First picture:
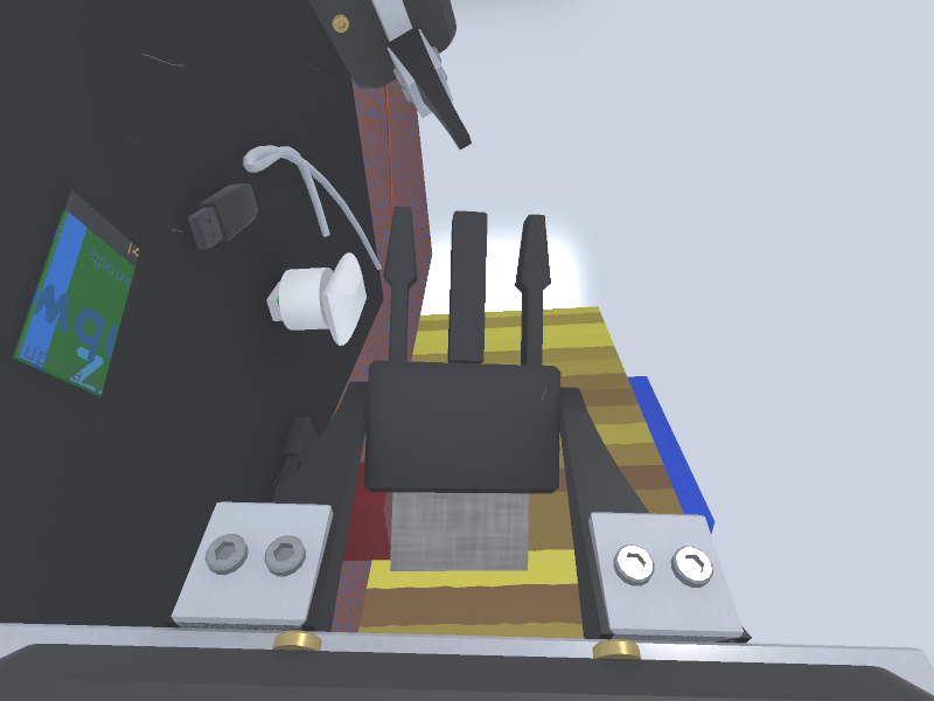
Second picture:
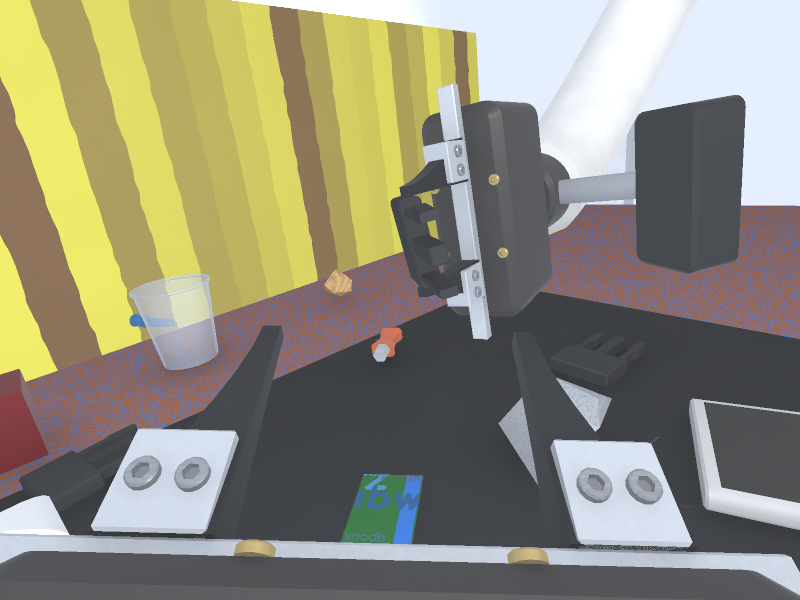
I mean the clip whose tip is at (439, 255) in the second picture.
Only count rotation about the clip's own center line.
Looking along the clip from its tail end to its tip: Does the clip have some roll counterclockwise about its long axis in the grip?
no

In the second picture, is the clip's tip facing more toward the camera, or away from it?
toward

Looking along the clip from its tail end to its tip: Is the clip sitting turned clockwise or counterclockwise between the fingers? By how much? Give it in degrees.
clockwise, 5°

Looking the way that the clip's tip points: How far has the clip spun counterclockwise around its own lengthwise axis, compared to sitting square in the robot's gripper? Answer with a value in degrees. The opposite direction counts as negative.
-5

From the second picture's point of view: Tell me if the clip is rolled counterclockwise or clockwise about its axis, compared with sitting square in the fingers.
counterclockwise
